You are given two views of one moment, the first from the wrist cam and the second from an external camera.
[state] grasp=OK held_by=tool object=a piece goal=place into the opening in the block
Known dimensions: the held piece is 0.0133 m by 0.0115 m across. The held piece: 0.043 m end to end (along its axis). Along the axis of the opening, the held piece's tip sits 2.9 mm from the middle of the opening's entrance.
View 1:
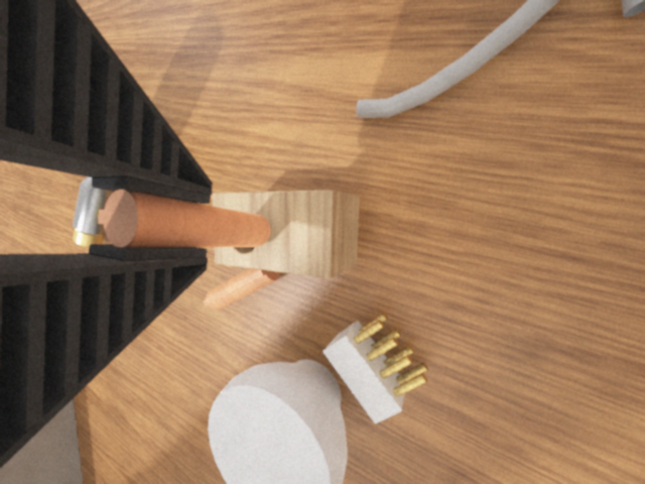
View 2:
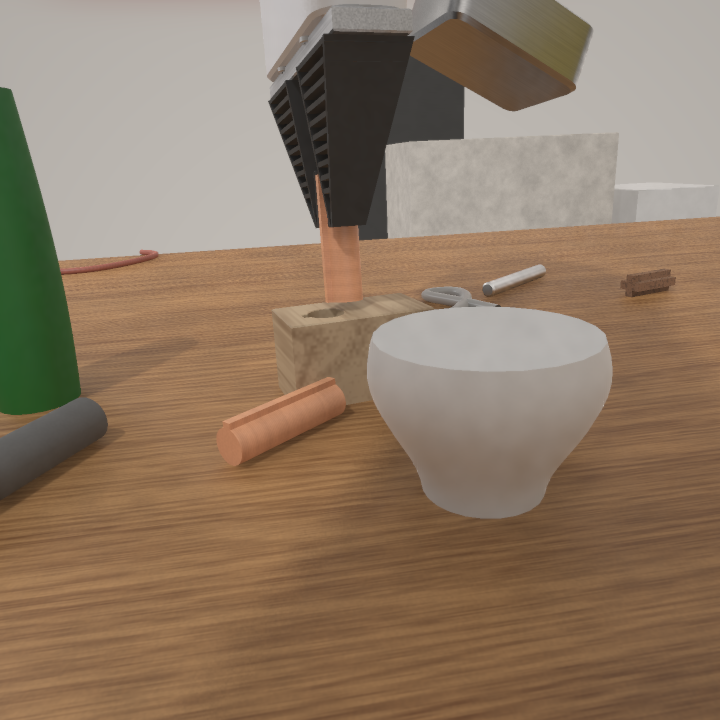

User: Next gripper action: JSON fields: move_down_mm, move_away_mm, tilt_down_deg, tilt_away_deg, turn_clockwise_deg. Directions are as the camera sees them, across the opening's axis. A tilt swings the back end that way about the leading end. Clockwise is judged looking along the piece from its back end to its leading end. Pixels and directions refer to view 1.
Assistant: {"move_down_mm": 1.9, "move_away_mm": 9.3, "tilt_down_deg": 6, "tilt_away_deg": 1, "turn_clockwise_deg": -2}
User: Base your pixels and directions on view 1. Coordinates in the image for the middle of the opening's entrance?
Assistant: (242, 237)
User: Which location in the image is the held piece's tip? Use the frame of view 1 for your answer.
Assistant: (257, 230)
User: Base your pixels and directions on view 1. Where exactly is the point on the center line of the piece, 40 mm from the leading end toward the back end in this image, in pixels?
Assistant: (138, 220)
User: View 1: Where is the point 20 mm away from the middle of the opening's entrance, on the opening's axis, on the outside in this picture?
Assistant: (198, 241)
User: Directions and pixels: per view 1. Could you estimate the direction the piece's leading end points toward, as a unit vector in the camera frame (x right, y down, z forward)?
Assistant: [0.40, -0.01, 0.92]
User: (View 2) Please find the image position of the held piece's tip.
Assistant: (347, 300)
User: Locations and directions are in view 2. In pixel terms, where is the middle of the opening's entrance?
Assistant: (325, 313)
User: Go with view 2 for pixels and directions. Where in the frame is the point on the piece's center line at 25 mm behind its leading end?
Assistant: (341, 228)
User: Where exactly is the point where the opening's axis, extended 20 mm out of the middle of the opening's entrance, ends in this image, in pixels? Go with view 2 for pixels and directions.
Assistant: (322, 255)
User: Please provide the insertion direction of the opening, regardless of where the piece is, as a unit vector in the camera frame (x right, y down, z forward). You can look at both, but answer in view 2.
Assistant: [0.05, 0.95, 0.32]
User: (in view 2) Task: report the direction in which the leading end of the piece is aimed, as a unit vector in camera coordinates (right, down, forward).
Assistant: [0.07, 0.97, 0.22]
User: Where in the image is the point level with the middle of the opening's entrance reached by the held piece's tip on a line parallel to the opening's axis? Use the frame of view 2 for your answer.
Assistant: (347, 308)
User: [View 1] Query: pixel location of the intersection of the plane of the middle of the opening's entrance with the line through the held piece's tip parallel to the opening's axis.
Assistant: (262, 230)
